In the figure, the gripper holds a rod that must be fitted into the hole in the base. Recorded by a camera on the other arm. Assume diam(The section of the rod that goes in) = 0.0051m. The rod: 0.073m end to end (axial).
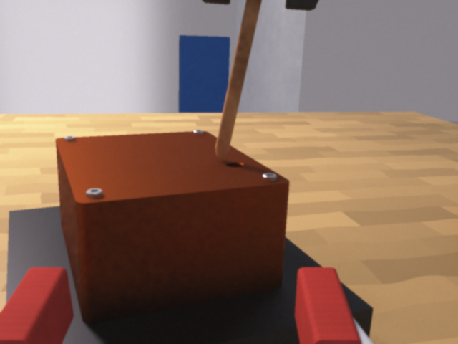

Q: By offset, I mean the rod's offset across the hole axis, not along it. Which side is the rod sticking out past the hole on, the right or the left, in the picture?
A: left
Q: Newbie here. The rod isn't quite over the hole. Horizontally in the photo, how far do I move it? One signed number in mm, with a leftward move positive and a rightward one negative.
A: -5.2 mm
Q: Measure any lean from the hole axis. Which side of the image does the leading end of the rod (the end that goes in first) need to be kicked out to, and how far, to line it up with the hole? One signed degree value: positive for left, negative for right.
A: -10°
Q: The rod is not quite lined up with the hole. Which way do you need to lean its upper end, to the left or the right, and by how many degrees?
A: To the left, 10°
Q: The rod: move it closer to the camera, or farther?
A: Closer
